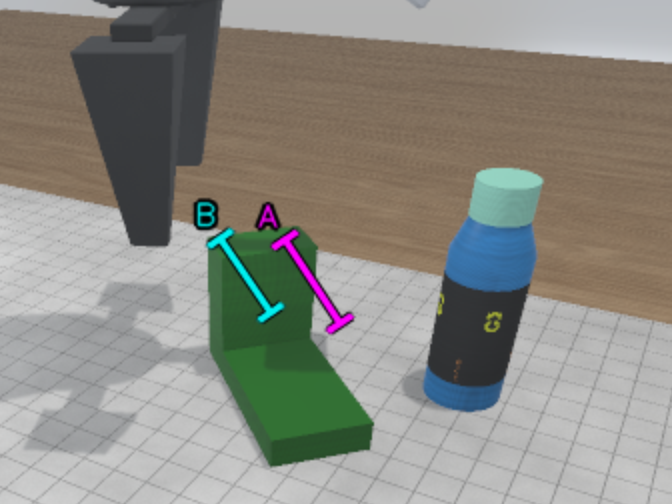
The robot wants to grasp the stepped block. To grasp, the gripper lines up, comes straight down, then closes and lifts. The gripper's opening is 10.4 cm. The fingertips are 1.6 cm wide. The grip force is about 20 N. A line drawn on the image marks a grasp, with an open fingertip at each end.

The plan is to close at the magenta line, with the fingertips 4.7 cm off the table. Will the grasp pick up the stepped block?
Yes
